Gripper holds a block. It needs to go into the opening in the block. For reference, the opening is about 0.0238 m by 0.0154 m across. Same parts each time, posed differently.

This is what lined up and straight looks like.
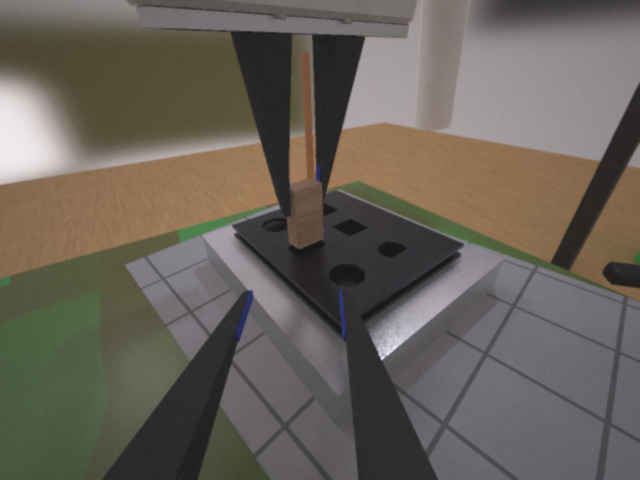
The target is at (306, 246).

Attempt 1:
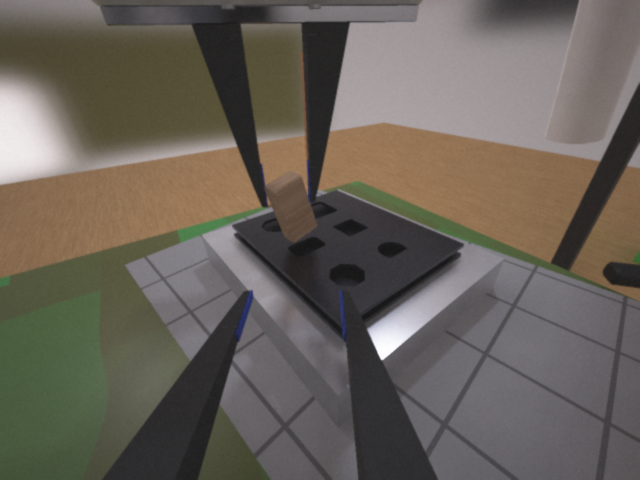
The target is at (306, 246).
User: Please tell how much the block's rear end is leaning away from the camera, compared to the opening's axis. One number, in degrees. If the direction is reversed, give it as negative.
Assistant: -9.0
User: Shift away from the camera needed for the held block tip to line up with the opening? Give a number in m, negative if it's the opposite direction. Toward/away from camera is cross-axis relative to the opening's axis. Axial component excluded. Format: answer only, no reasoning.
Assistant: -0.0048
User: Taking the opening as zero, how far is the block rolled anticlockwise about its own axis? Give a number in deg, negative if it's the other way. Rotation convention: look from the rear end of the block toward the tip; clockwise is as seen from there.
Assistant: 0.2
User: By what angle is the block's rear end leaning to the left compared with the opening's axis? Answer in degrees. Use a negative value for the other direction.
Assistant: 12.5
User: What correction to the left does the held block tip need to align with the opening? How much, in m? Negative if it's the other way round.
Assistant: -0.0033

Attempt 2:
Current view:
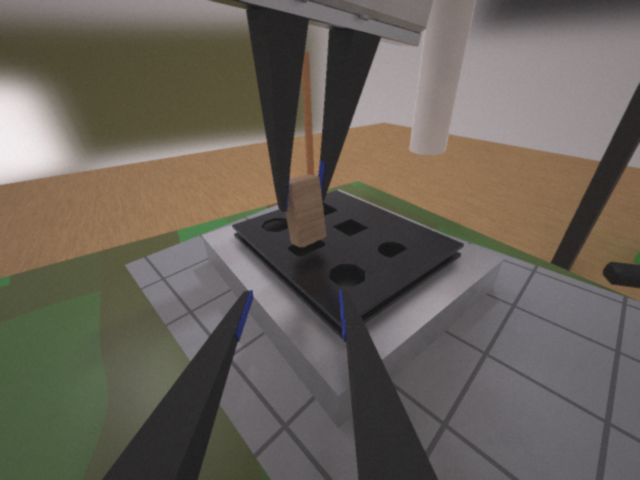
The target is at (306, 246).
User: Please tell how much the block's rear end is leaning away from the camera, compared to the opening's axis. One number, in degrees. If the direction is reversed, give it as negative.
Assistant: 7.9
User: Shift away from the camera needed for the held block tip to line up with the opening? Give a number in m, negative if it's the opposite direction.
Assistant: 0.0067
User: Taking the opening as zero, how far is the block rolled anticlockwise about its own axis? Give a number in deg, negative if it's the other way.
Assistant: 0.7
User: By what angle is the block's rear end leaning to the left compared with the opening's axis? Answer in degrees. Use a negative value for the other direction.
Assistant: 4.7
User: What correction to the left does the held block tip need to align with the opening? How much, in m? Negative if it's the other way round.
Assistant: 0.0016

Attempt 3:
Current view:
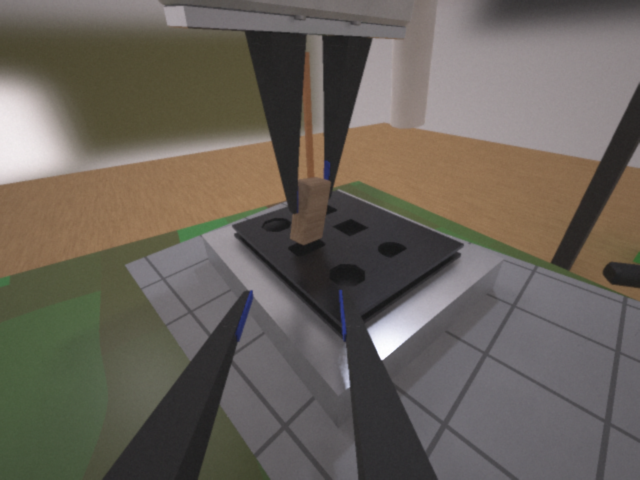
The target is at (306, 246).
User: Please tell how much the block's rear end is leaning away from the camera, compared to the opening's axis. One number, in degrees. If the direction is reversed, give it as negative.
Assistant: 6.6
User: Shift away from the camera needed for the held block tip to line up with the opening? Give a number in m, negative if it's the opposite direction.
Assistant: -0.0019
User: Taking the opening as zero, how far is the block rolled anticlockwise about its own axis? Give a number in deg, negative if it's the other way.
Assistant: 14.1
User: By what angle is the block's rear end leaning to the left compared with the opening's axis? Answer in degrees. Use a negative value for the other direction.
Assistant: -10.5
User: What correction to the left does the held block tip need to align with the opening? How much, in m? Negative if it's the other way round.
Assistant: 0.0000

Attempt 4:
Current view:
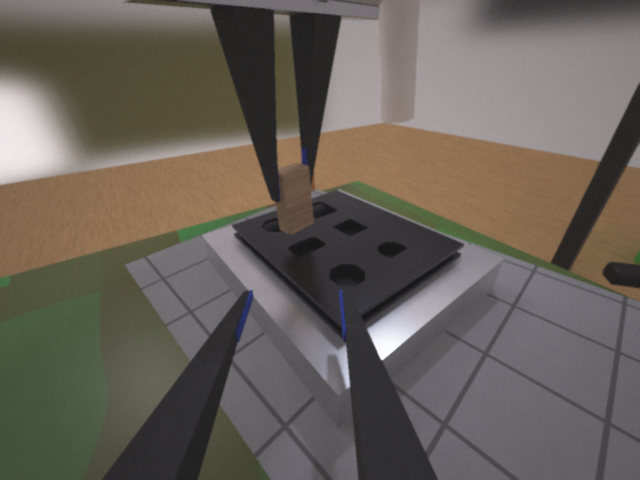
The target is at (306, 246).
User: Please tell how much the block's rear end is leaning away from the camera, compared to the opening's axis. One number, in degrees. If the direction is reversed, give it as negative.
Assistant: 0.7
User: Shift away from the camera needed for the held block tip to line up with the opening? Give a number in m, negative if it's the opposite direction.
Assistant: -0.0052
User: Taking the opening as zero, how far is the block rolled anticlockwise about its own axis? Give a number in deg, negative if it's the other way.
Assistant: 6.6
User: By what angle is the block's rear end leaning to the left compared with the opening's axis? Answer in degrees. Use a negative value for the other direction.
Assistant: 1.9
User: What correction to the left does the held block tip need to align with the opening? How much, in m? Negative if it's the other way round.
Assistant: -0.0056

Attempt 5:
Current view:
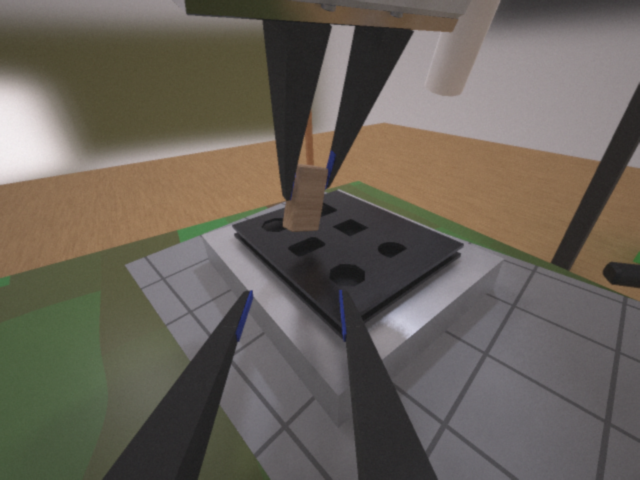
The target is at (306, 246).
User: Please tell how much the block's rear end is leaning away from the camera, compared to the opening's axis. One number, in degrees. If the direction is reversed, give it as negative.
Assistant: 13.4
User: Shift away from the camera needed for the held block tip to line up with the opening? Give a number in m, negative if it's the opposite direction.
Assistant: 0.0020
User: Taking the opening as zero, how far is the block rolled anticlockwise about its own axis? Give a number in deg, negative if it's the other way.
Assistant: -0.8
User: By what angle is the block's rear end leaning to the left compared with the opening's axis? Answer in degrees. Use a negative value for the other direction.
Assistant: -12.0
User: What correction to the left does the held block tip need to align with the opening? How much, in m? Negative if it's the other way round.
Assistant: -0.0033

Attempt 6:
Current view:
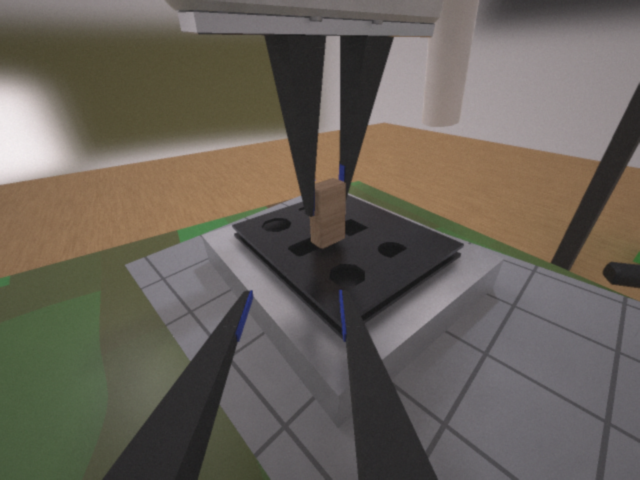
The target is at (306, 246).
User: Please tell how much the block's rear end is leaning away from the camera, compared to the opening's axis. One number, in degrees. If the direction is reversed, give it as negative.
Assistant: -0.7
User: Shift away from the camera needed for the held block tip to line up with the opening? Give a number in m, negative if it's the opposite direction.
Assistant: -0.0010
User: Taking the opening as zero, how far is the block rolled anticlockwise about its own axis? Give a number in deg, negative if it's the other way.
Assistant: 0.0
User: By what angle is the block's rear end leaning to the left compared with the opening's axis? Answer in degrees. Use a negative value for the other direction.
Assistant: 0.5
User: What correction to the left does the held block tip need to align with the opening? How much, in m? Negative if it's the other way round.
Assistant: 0.0145
